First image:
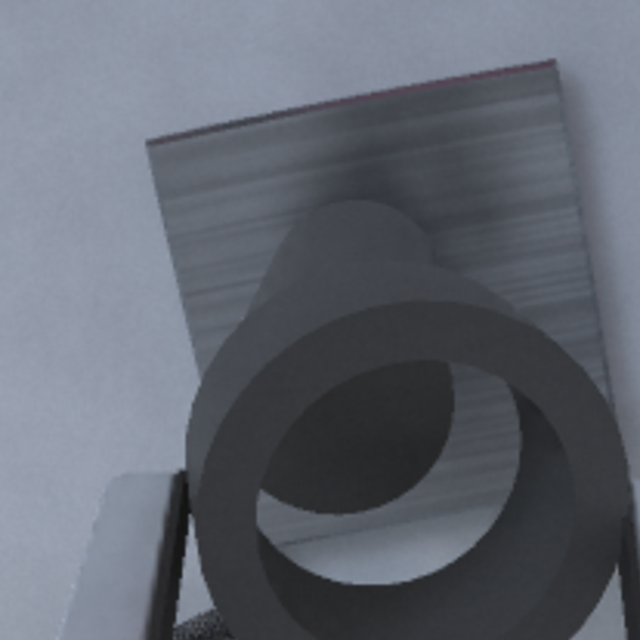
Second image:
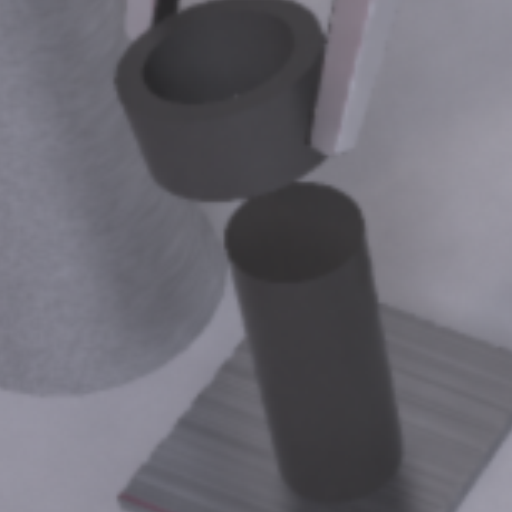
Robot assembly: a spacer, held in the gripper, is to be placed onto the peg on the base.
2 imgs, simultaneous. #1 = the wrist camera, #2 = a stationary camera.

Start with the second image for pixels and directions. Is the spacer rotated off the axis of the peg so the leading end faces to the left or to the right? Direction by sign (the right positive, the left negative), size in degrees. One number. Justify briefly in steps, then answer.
Leading end at (248, 136)
10 mm back along its center line: (230, 89)
If it were straight, that would be at (238, 93)
The difference has a component of 6.9 px to the left
At about 6.29 px/mm, that's 6.9 / 6.29 = 1.1 mm
Its rear end leans asin(1.1 / 10) = 6° that way, so its leading end points to the right
Answer: 6

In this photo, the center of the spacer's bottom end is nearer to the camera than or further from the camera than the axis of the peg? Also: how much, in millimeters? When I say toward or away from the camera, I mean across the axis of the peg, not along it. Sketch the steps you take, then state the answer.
The second image: leading end at (248, 136), peg at (294, 231)
The first image: leading end at (381, 452), peg at (335, 402)
Let g be the gap along the axis, d the offset away from the second image's camera, and s the offset to the right in the second image
s ≈ -4.2 mm
In the second image it looks 16.8 mm out along the axis: 0.69 g + 0.72 d = 16.8
In the first image it looks 4.7 mm across the axis (right is positive): 0.89 d - 0.46 s = 4.7
Solving: g = 21.1 mm, d = 3.1 mm
Answer: further, 3.1 mm

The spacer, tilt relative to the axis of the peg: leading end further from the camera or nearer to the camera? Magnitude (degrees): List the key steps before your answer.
Leading end at (248, 136)
10 mm back along its center line: (230, 89)
If it were straight, that would be at (238, 93)
The difference has a component of 6.3 px further from the camera
At about 4.2 px/mm, that's 6.3 / 4.2 = 1.5 mm
Its rear end leans asin(1.5 / 10) = 9° that way, so its leading end points nearer to the camera
Answer: nearer, 9 degrees
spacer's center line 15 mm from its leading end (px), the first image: (414, 510)
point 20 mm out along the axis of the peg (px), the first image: (324, 464)
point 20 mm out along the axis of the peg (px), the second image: (277, 149)
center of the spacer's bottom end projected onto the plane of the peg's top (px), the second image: (267, 223)
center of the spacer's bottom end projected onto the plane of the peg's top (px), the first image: (385, 389)
